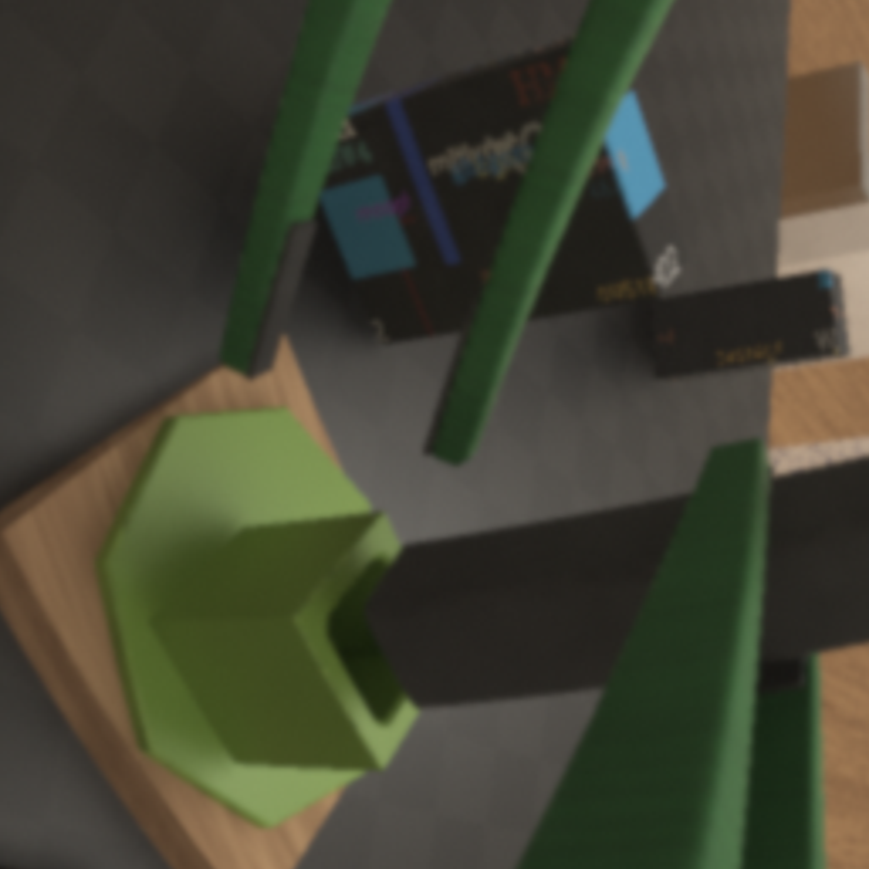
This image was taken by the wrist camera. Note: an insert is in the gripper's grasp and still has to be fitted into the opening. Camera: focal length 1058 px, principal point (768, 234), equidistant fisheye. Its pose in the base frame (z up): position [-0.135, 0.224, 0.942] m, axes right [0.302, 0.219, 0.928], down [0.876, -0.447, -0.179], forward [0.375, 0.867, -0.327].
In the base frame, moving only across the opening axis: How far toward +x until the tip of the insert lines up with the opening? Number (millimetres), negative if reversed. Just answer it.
+2.8
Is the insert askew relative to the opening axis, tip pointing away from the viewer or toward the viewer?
Toward
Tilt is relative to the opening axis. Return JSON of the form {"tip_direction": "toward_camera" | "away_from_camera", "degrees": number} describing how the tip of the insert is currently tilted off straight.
{"tip_direction": "toward_camera", "degrees": 5.7}
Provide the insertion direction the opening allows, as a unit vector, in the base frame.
[-0.02, -0.12, -0.99]
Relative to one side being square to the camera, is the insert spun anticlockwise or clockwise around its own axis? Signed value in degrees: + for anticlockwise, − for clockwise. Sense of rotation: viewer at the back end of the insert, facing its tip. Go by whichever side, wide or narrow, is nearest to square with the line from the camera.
+32.6
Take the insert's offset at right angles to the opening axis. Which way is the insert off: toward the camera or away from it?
Toward the camera, 1.8 mm.
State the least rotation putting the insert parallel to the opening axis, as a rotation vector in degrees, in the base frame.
[6, -2, 0]
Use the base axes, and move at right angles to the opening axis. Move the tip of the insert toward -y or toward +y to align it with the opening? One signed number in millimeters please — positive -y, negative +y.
+0.2
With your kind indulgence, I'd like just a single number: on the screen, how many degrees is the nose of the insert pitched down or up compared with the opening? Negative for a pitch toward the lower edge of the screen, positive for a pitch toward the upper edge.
-3.0°
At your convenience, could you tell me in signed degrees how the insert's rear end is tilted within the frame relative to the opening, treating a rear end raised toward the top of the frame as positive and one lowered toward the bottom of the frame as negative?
+3.0°
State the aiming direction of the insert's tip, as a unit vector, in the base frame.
[-0.04, -0.23, -0.97]
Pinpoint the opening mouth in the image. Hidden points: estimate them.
(382, 638)
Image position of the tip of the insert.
(411, 625)
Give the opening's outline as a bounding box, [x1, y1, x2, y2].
[324, 549, 433, 729]
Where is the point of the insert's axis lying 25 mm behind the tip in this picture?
(531, 609)
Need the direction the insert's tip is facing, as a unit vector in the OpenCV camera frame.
[-0.97, 0.24, 0.10]
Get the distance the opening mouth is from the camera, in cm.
21.2 cm
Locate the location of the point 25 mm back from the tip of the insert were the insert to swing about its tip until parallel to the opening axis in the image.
(526, 616)
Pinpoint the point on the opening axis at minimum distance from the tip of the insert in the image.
(417, 636)
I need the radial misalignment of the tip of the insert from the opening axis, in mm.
2.8
